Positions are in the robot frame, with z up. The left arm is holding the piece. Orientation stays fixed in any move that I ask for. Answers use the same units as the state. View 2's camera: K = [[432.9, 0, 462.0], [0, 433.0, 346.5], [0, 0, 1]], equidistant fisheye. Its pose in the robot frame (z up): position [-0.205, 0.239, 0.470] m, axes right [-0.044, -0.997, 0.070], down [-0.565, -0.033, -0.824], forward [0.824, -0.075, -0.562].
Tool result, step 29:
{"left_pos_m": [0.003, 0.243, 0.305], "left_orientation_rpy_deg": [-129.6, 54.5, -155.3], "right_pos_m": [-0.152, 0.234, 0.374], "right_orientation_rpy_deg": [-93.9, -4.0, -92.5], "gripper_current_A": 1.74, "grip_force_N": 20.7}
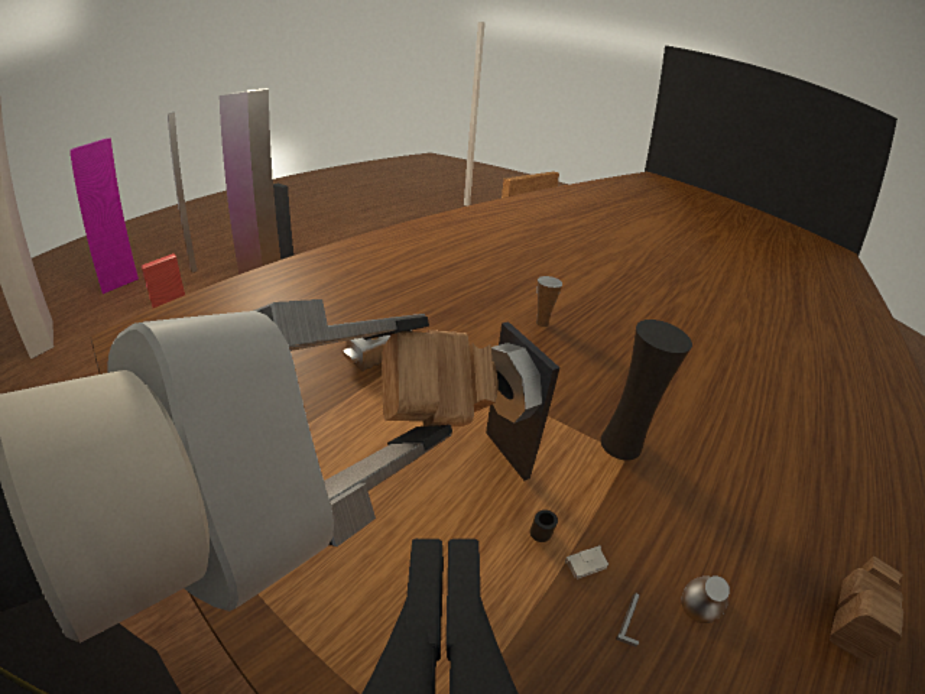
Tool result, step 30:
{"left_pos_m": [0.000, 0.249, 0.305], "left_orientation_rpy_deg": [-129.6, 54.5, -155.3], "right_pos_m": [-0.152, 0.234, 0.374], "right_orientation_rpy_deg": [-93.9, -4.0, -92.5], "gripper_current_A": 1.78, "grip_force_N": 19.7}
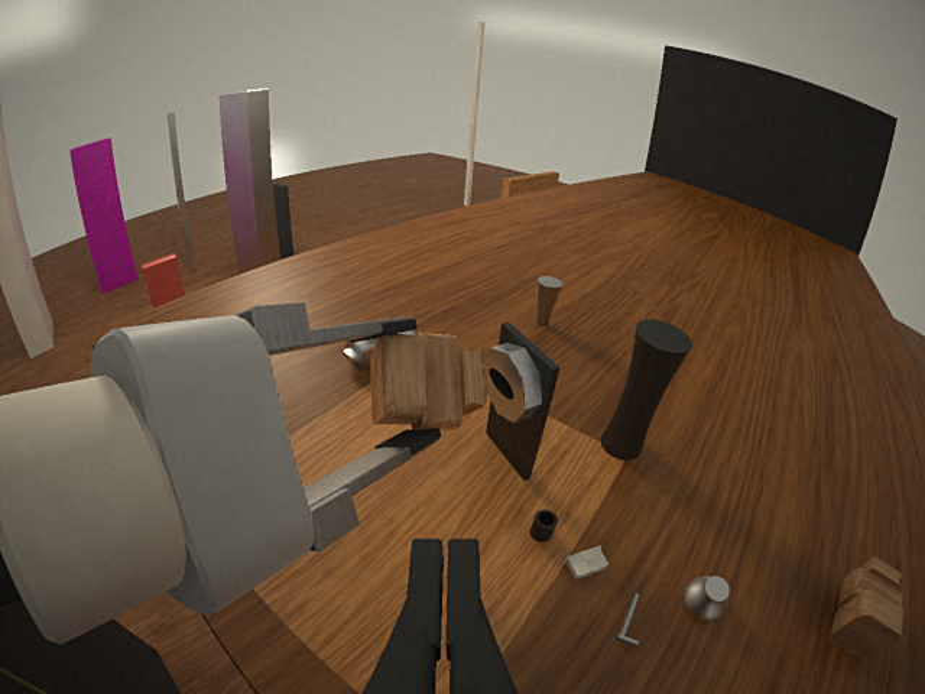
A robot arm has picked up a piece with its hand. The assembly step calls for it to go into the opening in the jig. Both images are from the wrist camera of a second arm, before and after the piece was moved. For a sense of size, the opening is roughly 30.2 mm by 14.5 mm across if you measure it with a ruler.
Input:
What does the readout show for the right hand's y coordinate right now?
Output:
0.234
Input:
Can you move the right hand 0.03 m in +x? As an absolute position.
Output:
[-0.122, 0.234, 0.374]
